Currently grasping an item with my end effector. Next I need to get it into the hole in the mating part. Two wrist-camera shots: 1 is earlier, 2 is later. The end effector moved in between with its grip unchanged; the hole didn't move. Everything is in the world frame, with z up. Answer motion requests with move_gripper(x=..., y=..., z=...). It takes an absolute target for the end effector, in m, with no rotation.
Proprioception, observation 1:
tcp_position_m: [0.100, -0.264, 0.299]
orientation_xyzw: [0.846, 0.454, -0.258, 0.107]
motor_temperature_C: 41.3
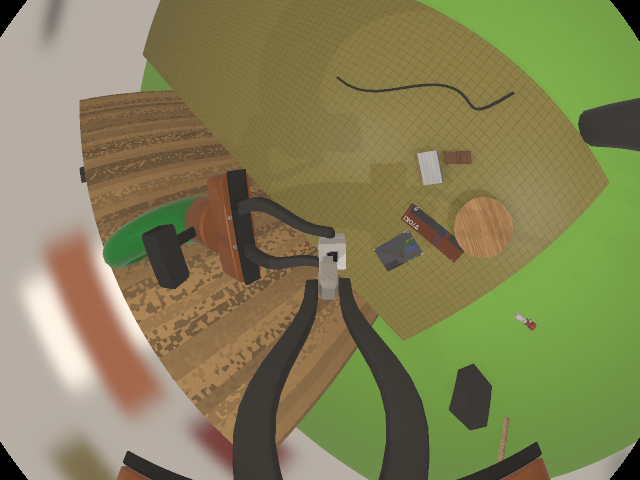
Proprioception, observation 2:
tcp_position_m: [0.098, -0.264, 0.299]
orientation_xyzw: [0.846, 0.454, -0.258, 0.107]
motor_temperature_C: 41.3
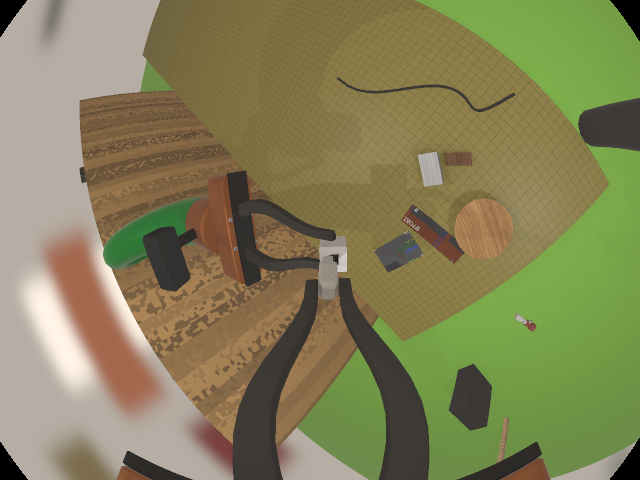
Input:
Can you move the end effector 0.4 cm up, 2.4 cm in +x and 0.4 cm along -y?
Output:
move_gripper(x=0.122, y=-0.268, z=0.303)

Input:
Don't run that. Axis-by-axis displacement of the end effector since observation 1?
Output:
[-0.002, 0.000, 0.000]
